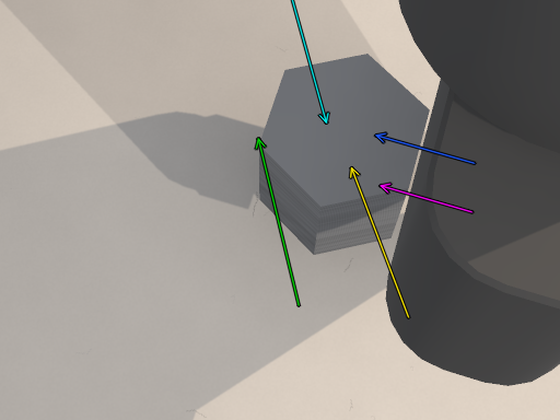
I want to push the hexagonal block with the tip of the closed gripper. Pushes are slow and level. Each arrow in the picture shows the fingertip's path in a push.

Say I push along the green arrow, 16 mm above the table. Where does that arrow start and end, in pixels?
From [298, 305] to [258, 138]

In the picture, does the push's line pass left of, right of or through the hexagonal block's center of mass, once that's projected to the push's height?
Left of it

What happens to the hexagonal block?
It slides, and turns clockwise by about 60° (seen from above).
